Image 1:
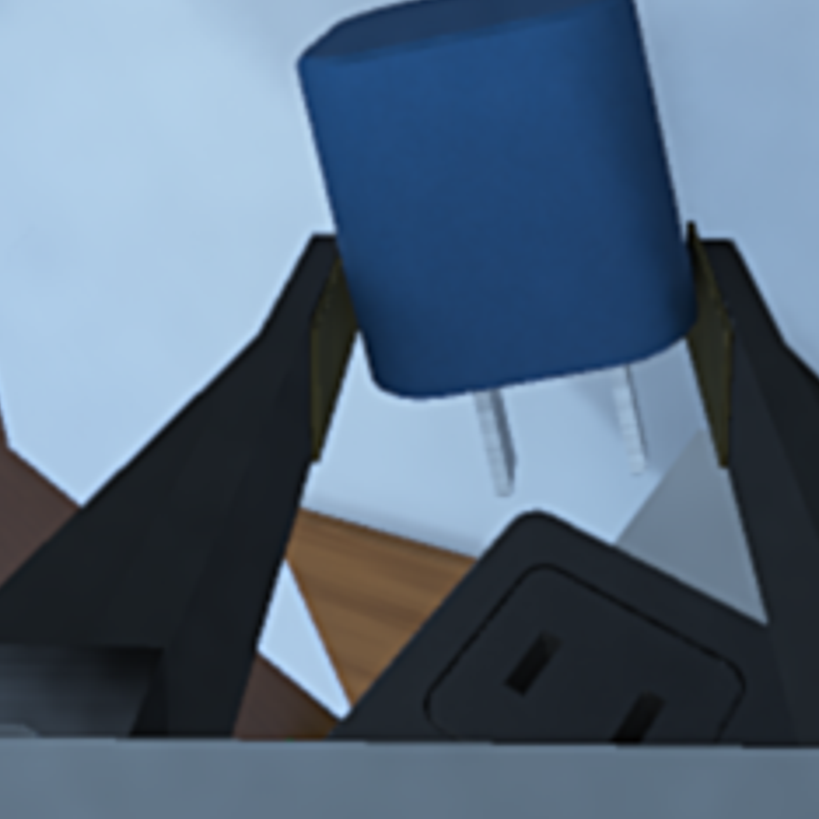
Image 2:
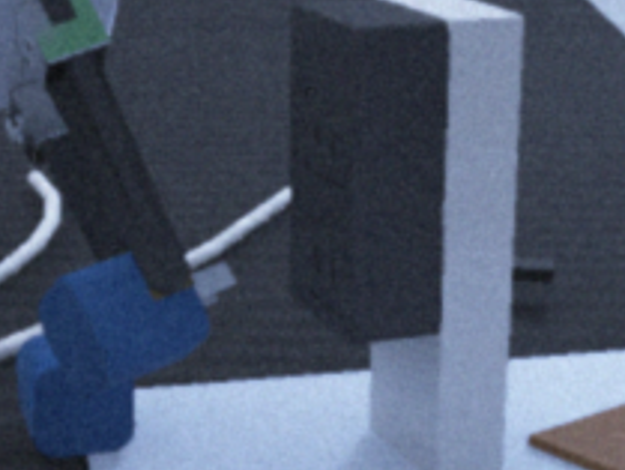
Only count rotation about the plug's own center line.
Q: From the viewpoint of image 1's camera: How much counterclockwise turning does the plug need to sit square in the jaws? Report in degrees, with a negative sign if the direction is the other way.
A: 3

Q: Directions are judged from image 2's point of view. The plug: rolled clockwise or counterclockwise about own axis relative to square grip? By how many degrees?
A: 3° clockwise
